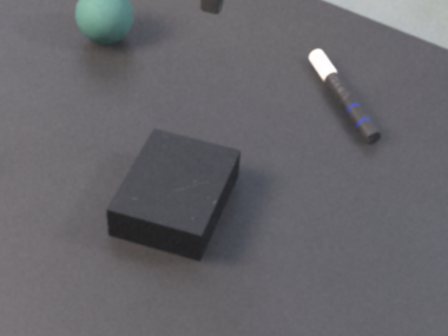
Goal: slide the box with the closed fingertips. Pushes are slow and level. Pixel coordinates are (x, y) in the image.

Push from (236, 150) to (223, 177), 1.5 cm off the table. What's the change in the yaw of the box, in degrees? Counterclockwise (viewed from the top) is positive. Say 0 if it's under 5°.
-11
